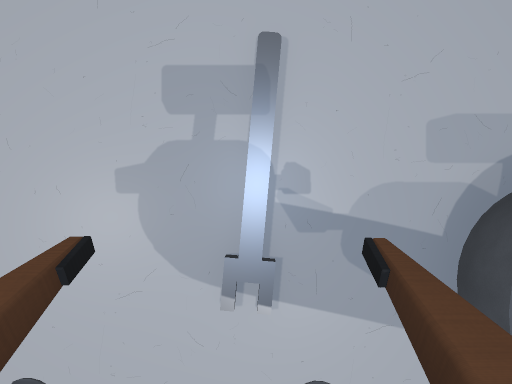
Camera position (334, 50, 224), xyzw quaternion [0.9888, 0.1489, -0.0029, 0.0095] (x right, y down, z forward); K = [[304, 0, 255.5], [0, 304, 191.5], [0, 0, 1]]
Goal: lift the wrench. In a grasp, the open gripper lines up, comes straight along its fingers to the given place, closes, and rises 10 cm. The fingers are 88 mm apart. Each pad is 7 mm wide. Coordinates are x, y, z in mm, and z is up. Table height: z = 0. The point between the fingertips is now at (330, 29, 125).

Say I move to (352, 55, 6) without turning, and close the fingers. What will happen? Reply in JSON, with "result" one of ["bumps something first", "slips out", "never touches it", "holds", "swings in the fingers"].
{"result": "holds"}

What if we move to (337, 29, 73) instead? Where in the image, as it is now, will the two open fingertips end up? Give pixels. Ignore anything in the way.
(165, 228) and (341, 229)

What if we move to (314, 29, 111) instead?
(75, 224) and (310, 225)

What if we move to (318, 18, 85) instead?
(109, 243) and (301, 244)

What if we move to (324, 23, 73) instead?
(135, 231) and (312, 232)

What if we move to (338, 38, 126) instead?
(123, 225) and (396, 227)

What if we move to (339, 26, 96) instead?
(150, 244) and (358, 245)

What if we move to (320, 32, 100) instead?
(107, 217) and (322, 218)

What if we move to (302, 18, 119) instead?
(18, 248) and (271, 249)
